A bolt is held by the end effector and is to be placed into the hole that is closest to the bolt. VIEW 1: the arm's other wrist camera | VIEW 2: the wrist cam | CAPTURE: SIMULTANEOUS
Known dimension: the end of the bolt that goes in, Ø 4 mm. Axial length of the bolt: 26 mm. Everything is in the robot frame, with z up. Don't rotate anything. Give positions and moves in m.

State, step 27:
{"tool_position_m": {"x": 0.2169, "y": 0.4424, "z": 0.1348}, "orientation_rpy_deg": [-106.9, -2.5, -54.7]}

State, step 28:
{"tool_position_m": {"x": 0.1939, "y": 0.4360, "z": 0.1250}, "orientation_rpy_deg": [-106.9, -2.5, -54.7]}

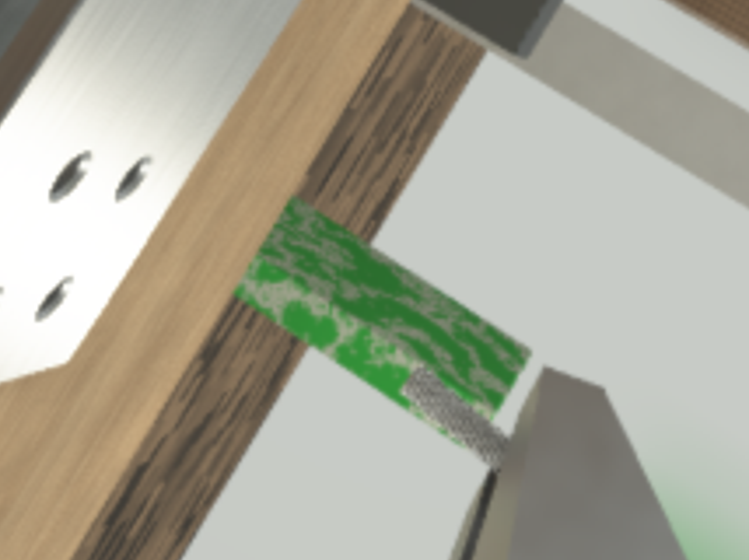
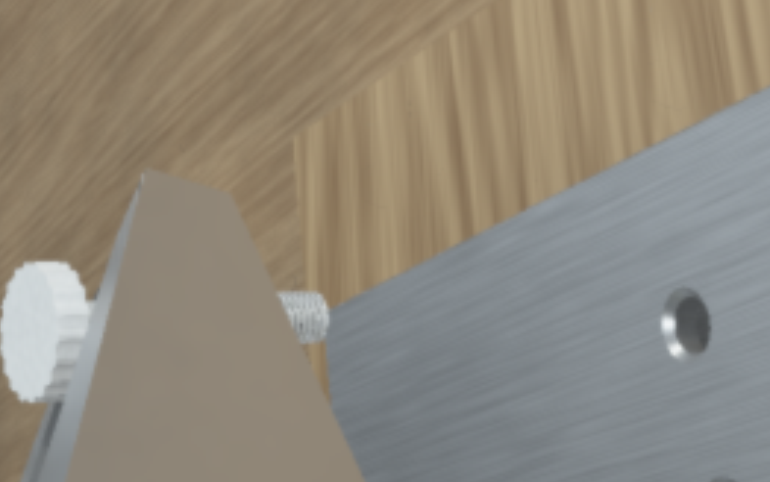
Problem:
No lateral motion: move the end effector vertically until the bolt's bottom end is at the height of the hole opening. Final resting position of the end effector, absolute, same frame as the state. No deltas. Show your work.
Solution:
Now at {"x": 0.1939, "y": 0.4360, "z": 0.1250}
Move by {"x": 0.0000, "y": 0.0000, "z": -0.0404}
x: 0.1939 + 0.0000 = 0.1939
y: 0.4360 + 0.0000 = 0.4360
z: 0.1250 - 0.0404 = 0.0846
Answer: {"x": 0.1939, "y": 0.4360, "z": 0.0846}
